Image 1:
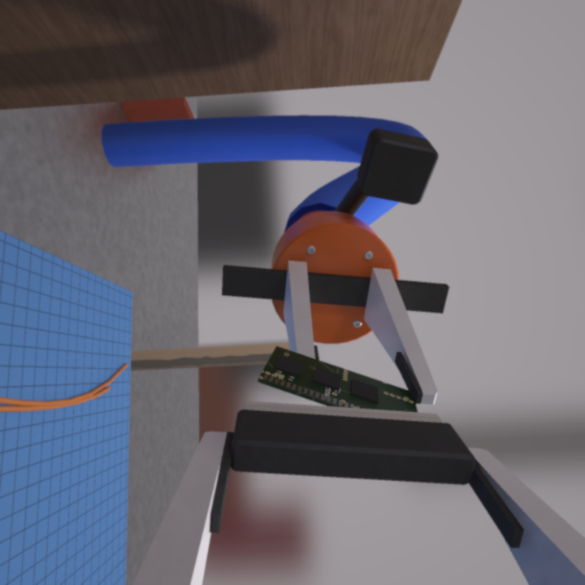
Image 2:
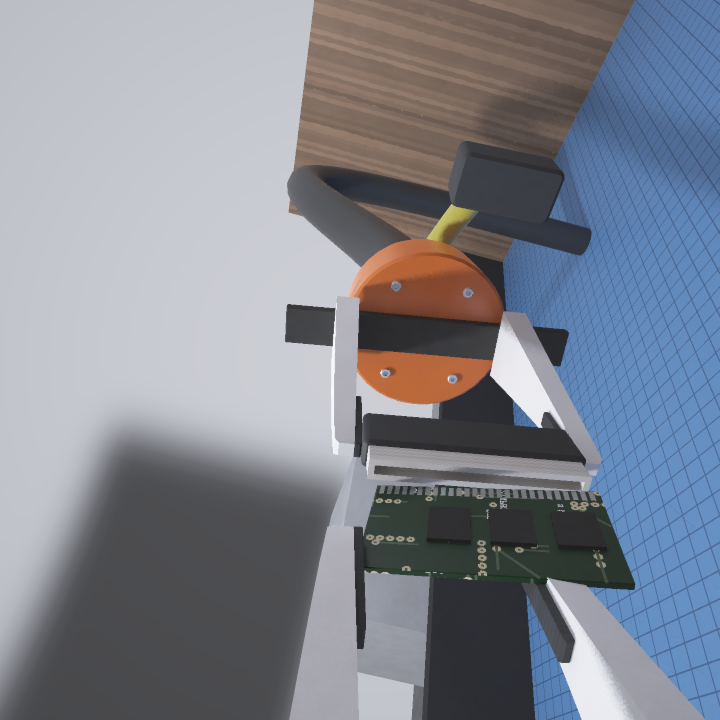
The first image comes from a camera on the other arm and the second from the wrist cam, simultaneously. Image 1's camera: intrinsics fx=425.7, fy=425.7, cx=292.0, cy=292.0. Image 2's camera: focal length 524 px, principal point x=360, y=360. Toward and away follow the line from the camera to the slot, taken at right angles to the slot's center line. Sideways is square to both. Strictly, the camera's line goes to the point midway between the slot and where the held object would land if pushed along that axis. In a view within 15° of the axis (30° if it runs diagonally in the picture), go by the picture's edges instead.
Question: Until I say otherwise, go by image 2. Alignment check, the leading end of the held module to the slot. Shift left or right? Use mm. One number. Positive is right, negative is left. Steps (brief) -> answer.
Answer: Leading end at x=483, y=490, slot at x=479, y=478
Gap along the axis ≈ 5.3 mm
Pushed straight in, it lands at x=479, y=478
Its miss has a component of 0.6 px left
Scale that way ≈ 3.76 px/mm
Offset = 0.6 / 3.76 = 0.2 mm
So: 0.2

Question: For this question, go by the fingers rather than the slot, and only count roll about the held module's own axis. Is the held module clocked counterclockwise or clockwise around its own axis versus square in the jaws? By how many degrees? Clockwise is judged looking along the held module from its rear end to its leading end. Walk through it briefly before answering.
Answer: Across its leading end, its midline runs from x=380, y=487 to x=595, y=494
Square in the fingers, that would run from x=380, y=471 to x=591, y=511
So it's rolled about 11° counterclockwise
So: Counterclockwise, 11 deg

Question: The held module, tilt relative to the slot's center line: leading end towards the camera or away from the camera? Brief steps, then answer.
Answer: Leading end at x=483, y=490
30 mm back along its center line: x=487, y=574
If it were straight, that would be at x=515, y=579
The difference has a component of 10.0 px towards the camera
At about 3.7 px/mm, that's 10.0 / 3.7 = 2.7 mm
Its rear end leans asin(2.7 / 30) = 5° that way, so its leading end points away from the camera
So: Away

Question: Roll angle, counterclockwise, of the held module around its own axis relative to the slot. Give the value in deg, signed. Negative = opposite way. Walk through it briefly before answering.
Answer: Across its leading end, its midline runs from x=380, y=487 to x=595, y=494
Matched to the slot, that would run from x=380, y=471 to x=591, y=511
So it's rolled about 11° counterclockwise
So: 11

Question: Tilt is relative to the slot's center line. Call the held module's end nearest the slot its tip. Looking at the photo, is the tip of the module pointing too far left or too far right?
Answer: It's pointing too far right.

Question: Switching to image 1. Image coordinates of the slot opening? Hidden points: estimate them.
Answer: x=341, y=416

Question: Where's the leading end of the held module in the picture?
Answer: x=339, y=408

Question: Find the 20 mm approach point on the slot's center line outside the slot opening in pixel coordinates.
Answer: x=332, y=387

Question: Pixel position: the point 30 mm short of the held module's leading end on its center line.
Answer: x=342, y=371

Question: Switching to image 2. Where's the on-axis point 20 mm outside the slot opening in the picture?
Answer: x=497, y=528

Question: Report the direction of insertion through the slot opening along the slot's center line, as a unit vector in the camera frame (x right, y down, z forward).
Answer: [0.00, -0.38, 0.93]

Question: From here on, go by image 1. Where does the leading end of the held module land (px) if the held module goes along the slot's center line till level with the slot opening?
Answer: x=341, y=416
